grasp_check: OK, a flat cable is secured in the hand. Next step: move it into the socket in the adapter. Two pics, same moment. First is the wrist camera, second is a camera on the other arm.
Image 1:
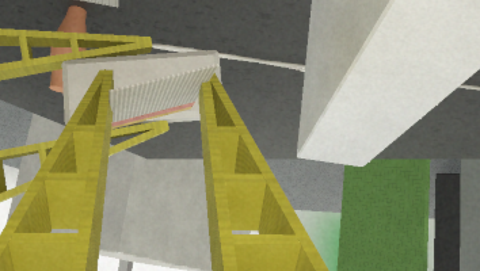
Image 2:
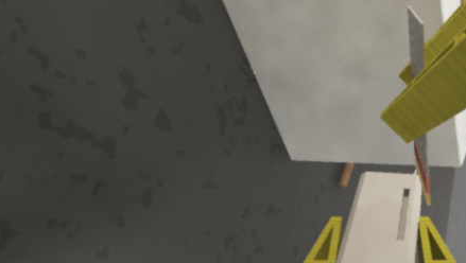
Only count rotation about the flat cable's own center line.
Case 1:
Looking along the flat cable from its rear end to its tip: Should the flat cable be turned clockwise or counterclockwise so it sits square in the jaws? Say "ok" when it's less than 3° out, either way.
clockwise
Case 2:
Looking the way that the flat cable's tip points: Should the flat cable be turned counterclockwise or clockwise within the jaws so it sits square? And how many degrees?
clockwise, 16°
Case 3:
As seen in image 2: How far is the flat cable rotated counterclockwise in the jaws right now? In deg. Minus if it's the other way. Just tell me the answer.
+16
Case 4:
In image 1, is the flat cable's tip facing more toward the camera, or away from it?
away
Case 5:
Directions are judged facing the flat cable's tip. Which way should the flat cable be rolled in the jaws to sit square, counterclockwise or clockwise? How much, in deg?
counterclockwise, 16°
